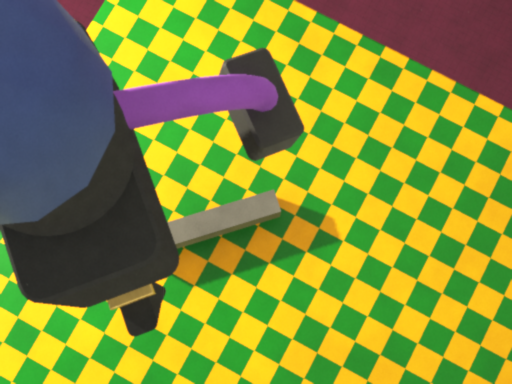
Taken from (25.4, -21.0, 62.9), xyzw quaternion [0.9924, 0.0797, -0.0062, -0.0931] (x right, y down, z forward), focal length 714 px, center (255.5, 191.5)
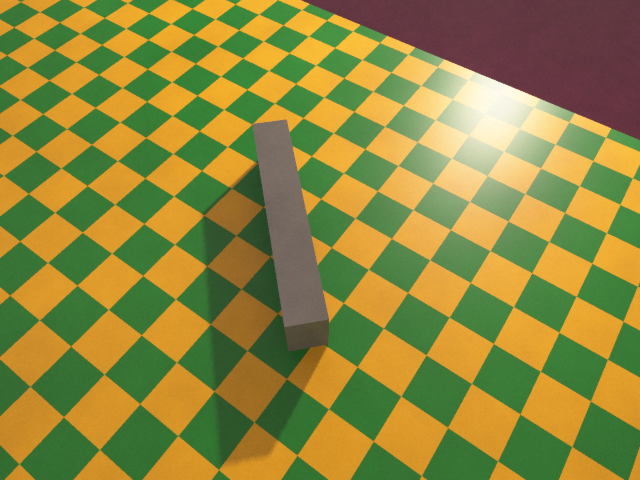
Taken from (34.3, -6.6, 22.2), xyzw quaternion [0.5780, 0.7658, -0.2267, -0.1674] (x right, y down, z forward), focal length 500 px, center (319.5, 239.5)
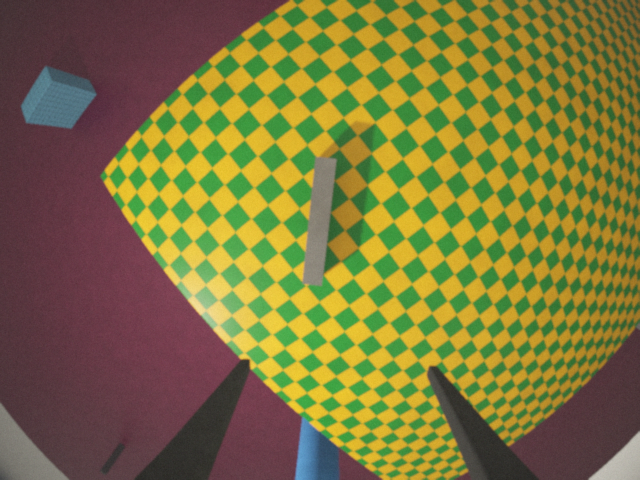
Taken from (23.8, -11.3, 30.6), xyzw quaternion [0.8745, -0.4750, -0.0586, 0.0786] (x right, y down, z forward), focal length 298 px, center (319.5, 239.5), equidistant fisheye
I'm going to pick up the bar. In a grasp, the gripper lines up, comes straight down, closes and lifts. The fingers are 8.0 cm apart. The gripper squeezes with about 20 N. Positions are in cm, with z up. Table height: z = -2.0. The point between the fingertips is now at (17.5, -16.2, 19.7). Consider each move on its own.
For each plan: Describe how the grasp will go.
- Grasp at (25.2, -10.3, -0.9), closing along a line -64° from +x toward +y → It's held firmly, and lifts cleanly.
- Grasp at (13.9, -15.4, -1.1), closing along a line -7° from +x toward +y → It slips out as the fingers close.
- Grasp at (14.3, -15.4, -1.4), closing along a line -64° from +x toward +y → It's held firmly, and lifts cleanly.
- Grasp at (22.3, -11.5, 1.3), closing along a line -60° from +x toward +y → The fingers miss it, and close on air.
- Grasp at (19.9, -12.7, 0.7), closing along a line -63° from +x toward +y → It's held firmly, and lifts cleanly.
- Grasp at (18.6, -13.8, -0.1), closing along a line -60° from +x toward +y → It's held firmly, and lifts cleanly.
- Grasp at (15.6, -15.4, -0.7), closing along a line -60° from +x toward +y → It's held firmly, and lifts cleanly.
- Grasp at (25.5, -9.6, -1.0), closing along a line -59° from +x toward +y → It's held firmly, and lifts cleanly.
